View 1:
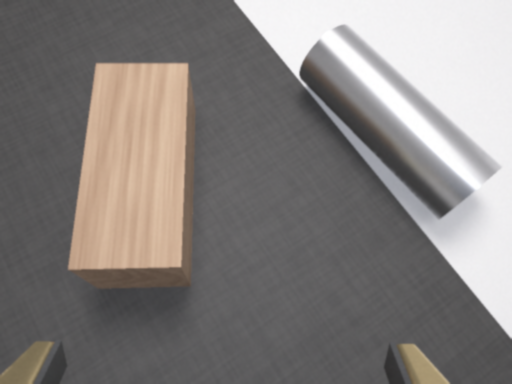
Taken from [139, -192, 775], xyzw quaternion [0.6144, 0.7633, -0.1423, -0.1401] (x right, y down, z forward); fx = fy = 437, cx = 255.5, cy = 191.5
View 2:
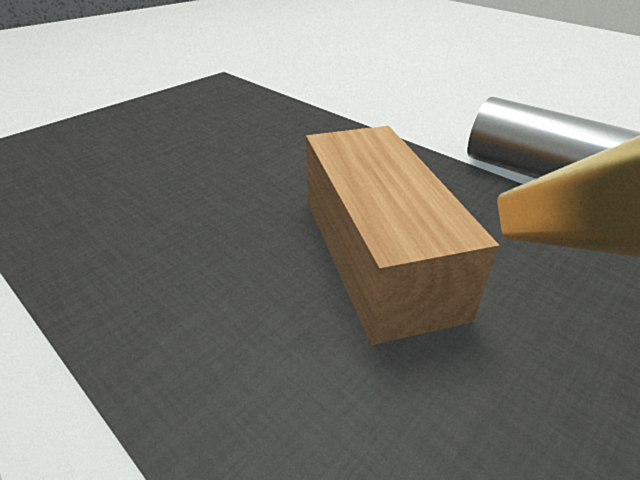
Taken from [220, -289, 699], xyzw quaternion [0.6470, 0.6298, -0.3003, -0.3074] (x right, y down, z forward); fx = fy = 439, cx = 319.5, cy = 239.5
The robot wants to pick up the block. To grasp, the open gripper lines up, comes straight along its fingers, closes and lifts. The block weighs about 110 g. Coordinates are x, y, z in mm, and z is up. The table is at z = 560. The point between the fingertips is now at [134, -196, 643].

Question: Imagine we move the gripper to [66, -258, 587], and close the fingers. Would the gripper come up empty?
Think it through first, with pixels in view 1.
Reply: Open fingertips: [35, 177] and [232, 181]
Their height above the table: 27 mm
Way in: clear.
The fingers overlap it by 28 mm from their tips.
Width at the pads: 43 mm
Once gripped, the pads press on it head-on.
Weight: about 110 g
Center of mass: [143, 174]
The pads can hold that.
Answer: No.

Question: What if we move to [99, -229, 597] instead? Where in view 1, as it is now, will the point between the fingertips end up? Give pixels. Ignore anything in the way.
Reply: [172, 253]

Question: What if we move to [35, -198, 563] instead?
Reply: [269, 167]

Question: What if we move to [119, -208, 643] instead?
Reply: [201, 293]

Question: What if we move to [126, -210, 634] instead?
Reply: [192, 318]

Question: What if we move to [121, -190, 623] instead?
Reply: [254, 320]
